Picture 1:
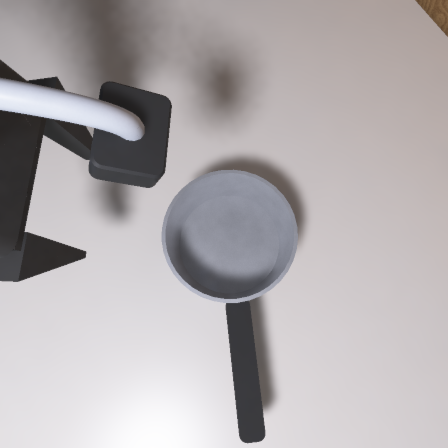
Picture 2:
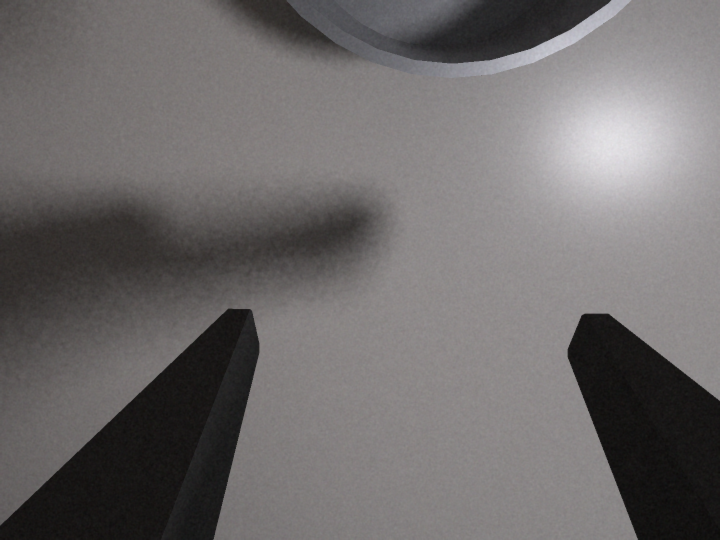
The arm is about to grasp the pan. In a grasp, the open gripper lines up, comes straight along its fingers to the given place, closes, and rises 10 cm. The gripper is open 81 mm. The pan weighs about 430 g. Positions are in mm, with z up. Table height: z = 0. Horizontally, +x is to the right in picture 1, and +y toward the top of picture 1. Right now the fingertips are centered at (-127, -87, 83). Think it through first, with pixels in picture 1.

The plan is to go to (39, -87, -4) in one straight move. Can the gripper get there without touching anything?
Path of the gripper's tip: (86, 204) to (270, 228)
Height above the table: 83 mm to -4 mm
After 73 mm, a finger hits the pan at (166, 257).
Answer: No
